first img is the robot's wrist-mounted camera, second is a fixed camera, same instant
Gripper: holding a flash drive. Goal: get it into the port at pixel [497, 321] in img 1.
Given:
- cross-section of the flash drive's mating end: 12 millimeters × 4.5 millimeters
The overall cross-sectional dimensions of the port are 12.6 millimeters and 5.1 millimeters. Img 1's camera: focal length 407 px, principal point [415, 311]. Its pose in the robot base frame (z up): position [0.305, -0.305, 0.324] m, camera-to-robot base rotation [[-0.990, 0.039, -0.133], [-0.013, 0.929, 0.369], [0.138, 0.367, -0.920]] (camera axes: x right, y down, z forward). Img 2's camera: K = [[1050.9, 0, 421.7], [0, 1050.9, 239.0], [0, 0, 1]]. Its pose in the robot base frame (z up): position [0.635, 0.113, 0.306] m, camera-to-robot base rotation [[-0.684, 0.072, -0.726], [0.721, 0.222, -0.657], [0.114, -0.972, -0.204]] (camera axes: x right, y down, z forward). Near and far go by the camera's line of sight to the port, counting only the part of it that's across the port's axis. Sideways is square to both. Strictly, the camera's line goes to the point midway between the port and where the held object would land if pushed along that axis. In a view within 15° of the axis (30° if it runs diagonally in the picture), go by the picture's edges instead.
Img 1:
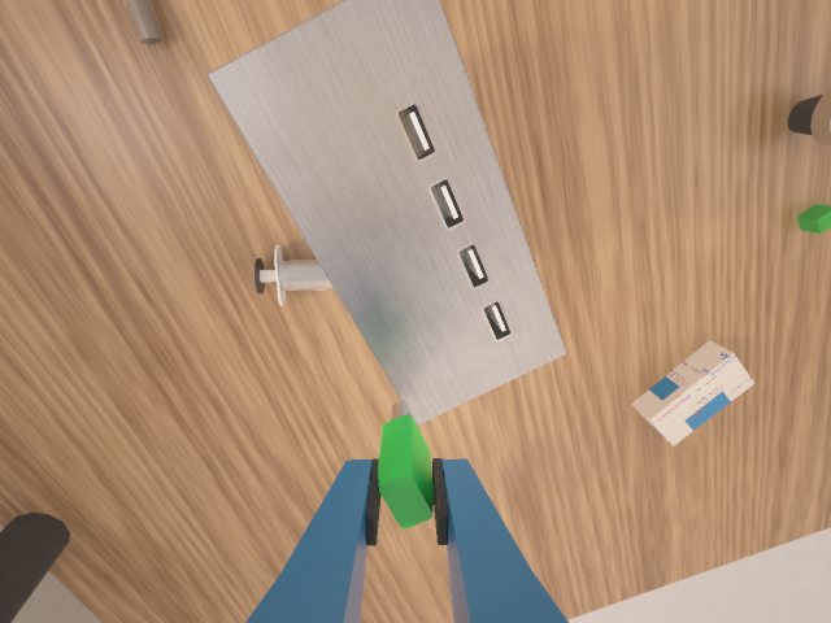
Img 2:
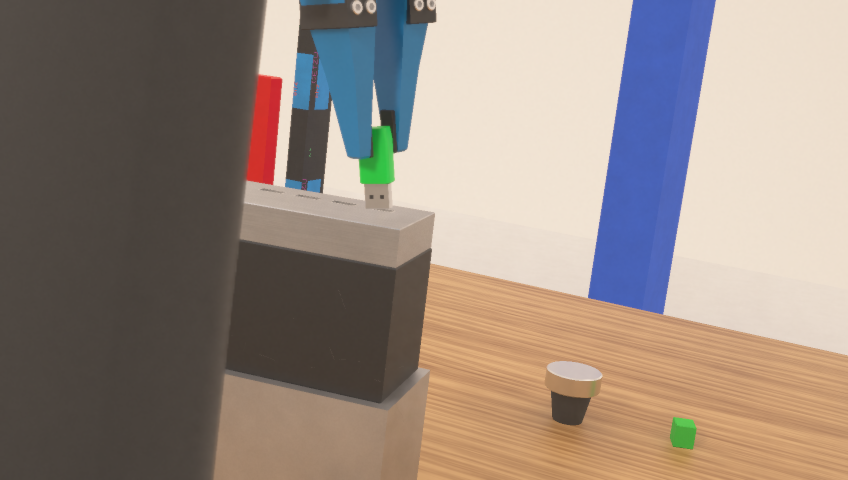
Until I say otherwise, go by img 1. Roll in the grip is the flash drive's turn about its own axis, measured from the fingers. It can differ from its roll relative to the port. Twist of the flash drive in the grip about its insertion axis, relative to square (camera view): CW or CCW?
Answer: CCW

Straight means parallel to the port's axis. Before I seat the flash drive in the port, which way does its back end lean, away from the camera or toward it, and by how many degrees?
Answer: Toward the camera, by 9 degrees.

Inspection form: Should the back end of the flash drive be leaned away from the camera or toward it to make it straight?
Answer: The back end should be leaned 9° away from the camera.

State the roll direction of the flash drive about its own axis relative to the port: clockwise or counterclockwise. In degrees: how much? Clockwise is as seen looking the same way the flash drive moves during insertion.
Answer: Clockwise, 1 deg

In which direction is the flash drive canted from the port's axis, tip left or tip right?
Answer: Right

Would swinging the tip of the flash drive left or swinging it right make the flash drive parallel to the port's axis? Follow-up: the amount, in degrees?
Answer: Left, 4 deg

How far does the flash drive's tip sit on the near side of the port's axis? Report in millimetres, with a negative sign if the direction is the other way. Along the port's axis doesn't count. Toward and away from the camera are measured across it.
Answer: -13.8

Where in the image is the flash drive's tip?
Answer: [406, 417]

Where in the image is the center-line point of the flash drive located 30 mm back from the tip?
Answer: [406, 480]

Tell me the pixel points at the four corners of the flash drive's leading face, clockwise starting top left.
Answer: [391, 404], [404, 398], [421, 429], [408, 435]

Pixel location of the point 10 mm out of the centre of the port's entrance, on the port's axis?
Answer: [508, 334]

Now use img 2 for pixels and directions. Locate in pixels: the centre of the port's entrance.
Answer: [381, 209]

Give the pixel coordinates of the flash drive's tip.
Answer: [379, 208]

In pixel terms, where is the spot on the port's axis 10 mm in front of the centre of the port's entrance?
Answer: [383, 190]

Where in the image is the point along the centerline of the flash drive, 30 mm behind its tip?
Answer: [375, 143]

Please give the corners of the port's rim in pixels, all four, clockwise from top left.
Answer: [367, 208], [371, 206], [394, 210], [391, 212]

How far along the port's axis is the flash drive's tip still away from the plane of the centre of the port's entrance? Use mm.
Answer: 8.2 mm

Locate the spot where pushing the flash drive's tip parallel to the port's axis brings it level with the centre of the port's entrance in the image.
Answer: [377, 225]

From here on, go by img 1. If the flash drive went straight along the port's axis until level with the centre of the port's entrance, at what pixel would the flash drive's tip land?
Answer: [403, 402]
